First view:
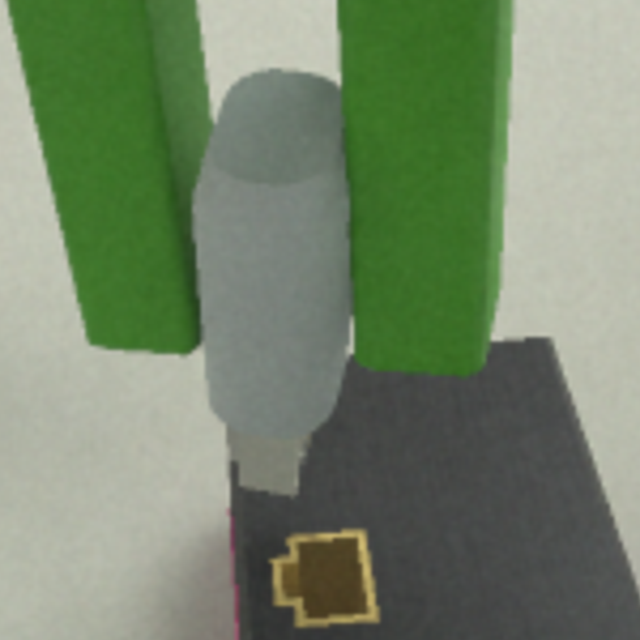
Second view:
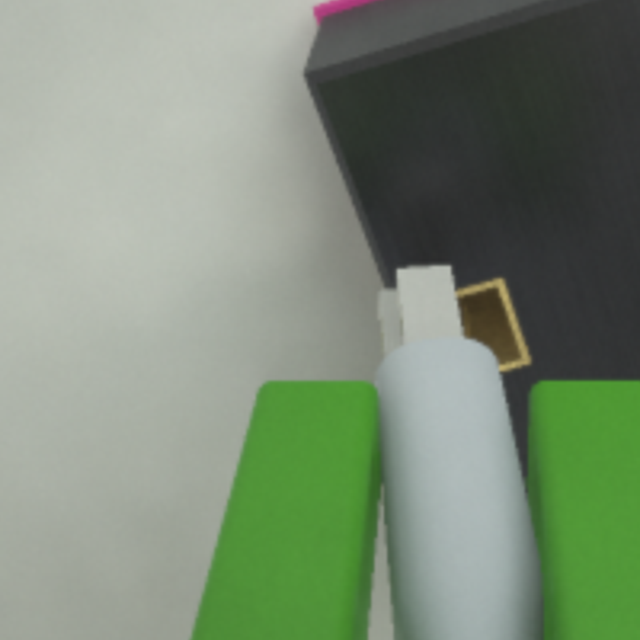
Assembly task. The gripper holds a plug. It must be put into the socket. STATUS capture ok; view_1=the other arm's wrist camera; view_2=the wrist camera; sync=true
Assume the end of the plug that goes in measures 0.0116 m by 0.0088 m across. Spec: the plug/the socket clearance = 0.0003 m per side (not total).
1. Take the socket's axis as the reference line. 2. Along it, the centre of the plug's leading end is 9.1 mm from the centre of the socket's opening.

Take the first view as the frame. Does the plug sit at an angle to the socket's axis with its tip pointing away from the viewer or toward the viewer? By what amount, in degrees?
away, 13 degrees
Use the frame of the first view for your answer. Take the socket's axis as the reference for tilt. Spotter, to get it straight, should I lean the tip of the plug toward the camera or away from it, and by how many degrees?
Toward the camera, 13°
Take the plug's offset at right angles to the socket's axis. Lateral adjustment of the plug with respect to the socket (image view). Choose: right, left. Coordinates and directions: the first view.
Right
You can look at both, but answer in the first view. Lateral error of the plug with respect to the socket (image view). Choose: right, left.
Left
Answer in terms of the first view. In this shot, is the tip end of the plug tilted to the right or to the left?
It's tilted to the left.
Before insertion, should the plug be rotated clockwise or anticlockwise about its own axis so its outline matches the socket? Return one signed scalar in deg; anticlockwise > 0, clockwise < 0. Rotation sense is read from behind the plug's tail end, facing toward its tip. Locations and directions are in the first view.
17
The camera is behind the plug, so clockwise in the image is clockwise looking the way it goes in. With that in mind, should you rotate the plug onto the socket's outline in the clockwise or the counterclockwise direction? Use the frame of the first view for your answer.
Rotate it in the counterclockwise direction.
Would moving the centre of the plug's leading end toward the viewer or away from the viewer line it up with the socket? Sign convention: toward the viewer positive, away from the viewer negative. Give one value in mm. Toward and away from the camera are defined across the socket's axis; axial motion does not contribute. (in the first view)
12.1
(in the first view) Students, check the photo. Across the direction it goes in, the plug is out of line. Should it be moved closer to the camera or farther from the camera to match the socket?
Closer
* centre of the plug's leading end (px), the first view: [278, 452]
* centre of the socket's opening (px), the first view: [331, 577]
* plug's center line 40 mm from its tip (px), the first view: [278, 202]
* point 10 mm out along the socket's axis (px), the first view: [329, 516]
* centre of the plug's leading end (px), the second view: [423, 300]
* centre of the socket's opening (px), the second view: [484, 329]
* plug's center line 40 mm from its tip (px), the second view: [466, 595]
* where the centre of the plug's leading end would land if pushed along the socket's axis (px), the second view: [423, 264]
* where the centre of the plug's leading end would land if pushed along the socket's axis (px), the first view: [282, 507]
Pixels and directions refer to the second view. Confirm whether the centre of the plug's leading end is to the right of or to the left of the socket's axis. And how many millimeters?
left, 7.9 mm
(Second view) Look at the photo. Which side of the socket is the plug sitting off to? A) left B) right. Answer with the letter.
A
